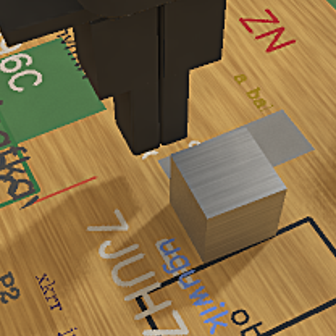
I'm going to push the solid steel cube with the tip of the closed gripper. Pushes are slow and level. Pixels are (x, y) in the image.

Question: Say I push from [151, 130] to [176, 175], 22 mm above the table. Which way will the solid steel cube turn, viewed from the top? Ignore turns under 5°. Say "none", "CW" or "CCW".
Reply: CCW
